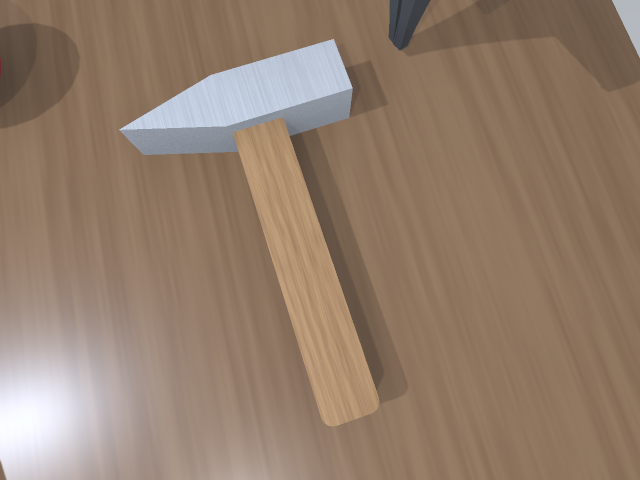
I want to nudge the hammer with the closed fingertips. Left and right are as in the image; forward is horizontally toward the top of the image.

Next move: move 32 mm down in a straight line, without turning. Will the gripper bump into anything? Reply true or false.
true
